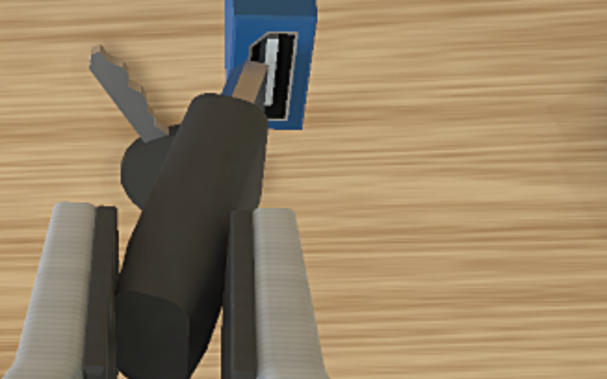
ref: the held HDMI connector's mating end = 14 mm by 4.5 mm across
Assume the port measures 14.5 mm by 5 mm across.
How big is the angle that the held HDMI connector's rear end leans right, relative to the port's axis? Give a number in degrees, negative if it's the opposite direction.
-16.2

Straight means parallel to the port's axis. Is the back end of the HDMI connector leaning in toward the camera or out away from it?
toward

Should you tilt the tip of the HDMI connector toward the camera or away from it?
toward
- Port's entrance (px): (269, 77)
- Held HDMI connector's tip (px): (247, 101)
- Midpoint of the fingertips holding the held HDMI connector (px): (172, 269)
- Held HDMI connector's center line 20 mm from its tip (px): (200, 219)
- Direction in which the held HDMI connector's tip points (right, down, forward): [0.32, -0.68, 0.66]
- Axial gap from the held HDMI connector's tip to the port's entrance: 3 mm
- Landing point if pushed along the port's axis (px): (246, 83)
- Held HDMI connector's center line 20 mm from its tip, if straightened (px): (250, 228)
